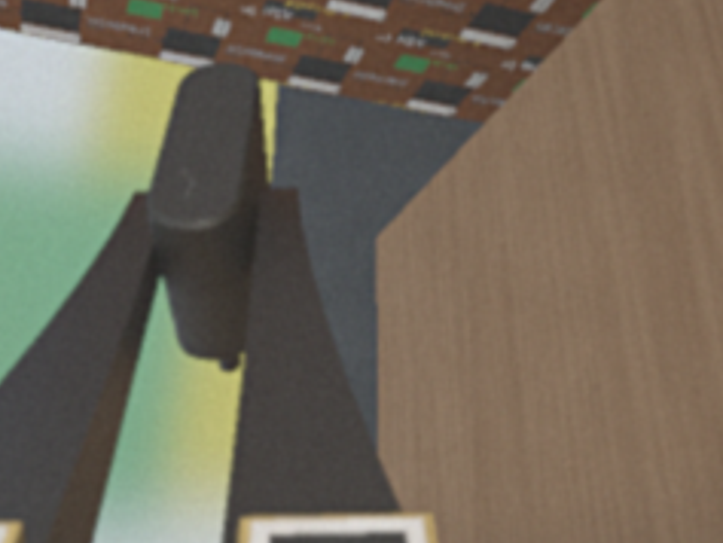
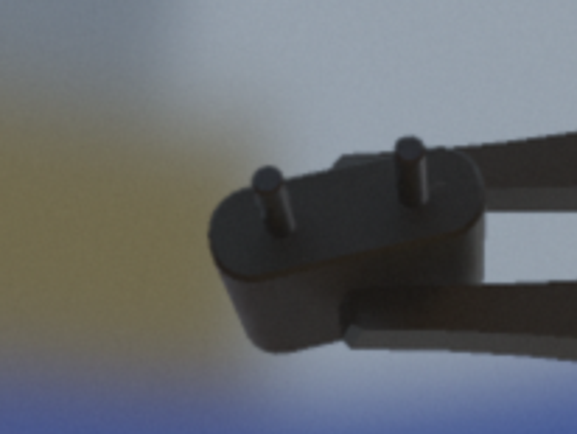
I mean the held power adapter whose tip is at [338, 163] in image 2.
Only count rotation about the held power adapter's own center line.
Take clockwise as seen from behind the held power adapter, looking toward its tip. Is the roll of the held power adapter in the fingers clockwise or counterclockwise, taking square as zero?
Clockwise

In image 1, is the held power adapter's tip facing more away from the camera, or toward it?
Away

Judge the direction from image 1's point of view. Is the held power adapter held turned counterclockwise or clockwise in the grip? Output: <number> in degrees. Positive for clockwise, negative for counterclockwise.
4

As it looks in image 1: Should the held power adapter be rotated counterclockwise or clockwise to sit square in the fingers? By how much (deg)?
4° counterclockwise

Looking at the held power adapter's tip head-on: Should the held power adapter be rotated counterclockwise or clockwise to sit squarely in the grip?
Clockwise
